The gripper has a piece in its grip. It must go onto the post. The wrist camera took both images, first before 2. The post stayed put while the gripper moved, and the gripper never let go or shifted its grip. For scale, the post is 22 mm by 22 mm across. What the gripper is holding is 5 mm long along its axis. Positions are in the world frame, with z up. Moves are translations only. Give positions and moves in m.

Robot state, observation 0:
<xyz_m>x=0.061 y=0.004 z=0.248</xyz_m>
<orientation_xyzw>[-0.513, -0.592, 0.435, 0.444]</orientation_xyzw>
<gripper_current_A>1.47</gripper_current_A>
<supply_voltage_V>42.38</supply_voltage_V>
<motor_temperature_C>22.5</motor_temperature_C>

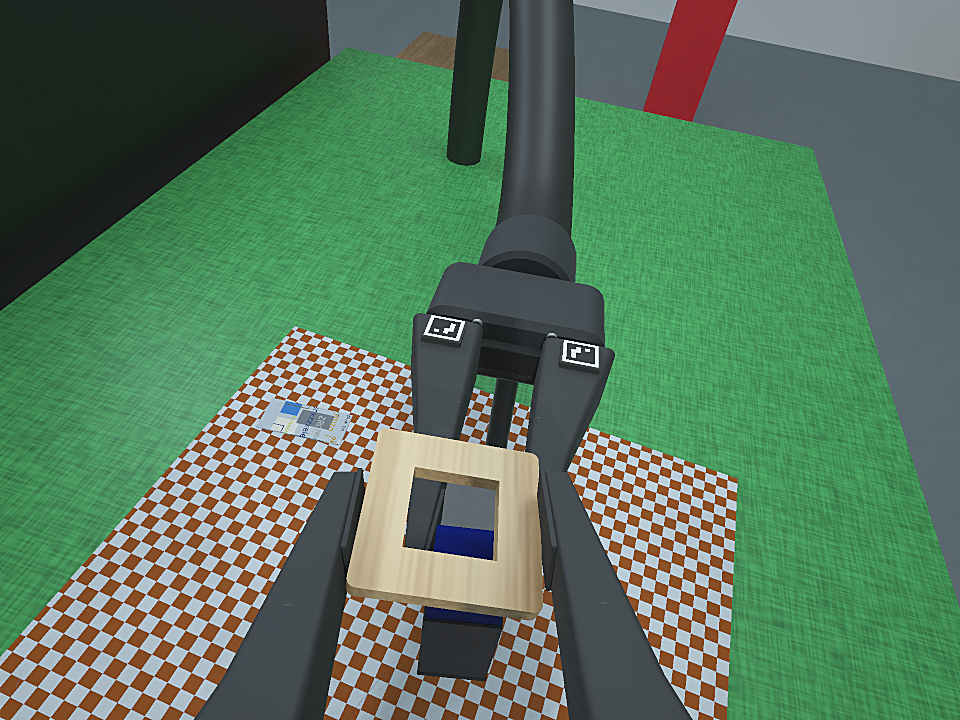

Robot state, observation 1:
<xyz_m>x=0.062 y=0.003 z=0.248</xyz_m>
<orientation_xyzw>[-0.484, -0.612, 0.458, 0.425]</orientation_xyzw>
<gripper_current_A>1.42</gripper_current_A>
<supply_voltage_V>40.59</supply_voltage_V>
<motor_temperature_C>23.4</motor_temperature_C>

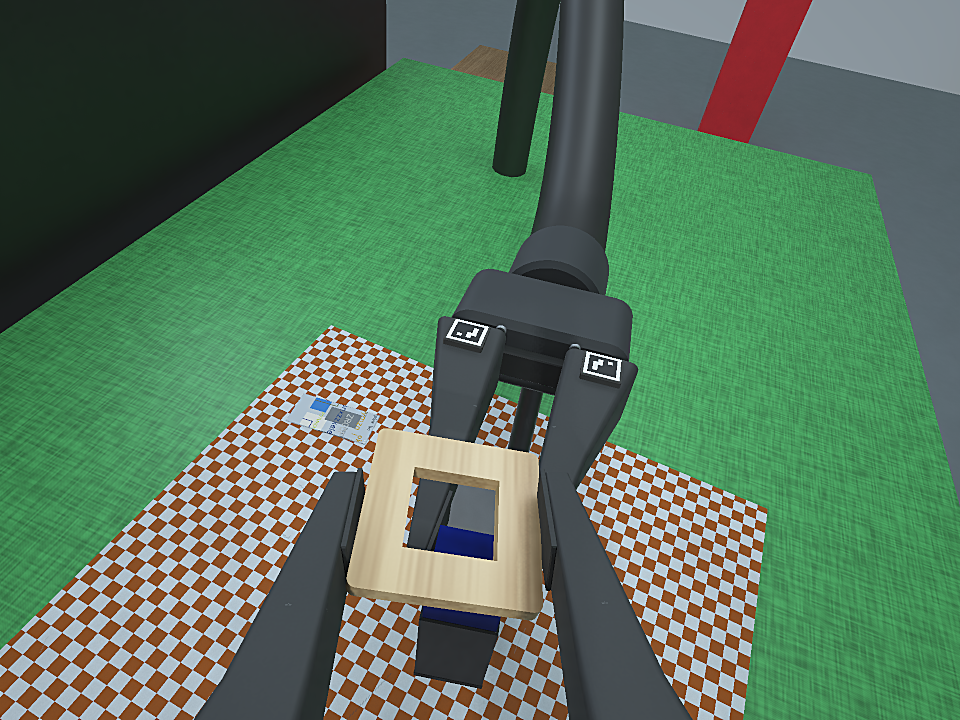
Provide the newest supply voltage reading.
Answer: 40.59 V
